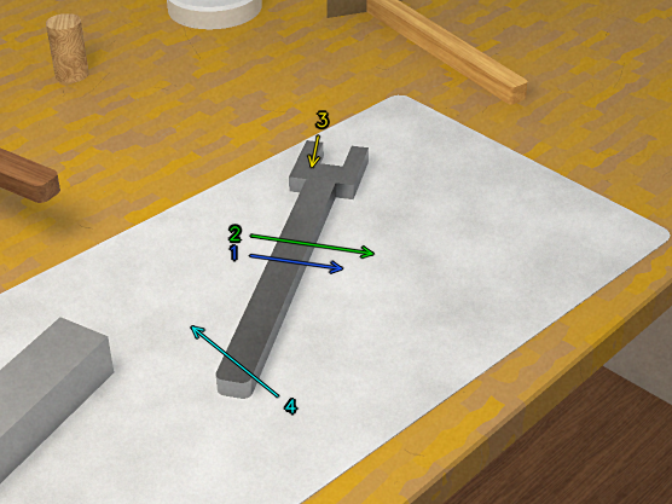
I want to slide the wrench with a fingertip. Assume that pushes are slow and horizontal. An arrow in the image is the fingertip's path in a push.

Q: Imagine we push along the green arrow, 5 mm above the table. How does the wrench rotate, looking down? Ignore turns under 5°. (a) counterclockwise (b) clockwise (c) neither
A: b
